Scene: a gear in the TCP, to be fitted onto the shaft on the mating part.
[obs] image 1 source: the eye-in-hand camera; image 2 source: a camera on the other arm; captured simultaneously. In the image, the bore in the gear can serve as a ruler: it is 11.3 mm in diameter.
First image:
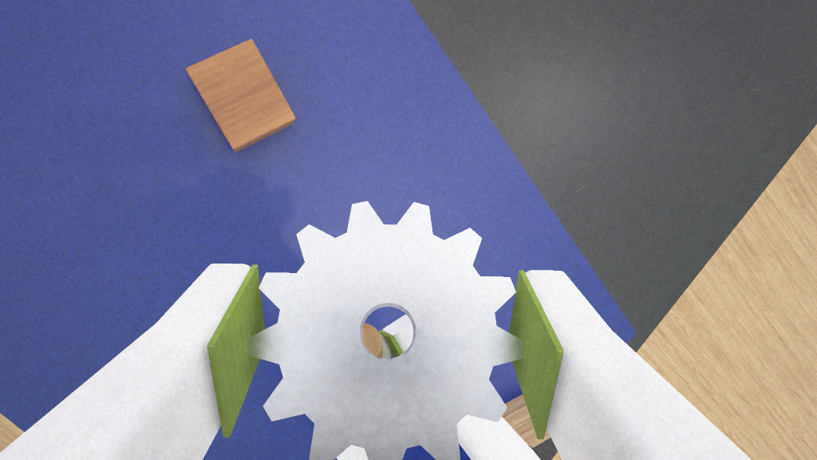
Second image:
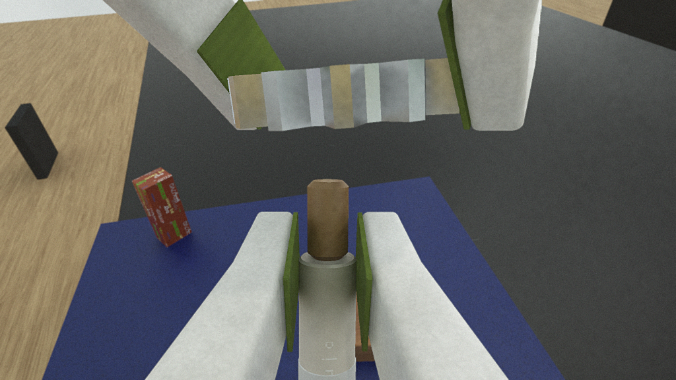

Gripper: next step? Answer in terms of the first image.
Tilt the gear's back end 10 degrees up in the image, pivoting on its leading end. Shift the gear 6.9 mm left and 0.8 mm up in the image. Then guide it straight on.
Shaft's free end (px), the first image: (361, 342)
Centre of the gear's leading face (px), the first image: (387, 332)
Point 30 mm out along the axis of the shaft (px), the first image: (352, 314)
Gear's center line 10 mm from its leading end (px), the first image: (387, 331)
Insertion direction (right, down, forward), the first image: [-0.04, 0.40, 0.91]
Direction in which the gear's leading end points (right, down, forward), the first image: [-0.05, 0.23, 0.97]
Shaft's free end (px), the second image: (328, 180)
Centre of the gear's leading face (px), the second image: (350, 113)
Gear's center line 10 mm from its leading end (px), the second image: (347, 70)
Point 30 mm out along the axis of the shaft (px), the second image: (328, 59)
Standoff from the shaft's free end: 16.7 mm
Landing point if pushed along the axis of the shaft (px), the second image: (349, 182)
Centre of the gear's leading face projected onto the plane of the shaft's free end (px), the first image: (388, 345)
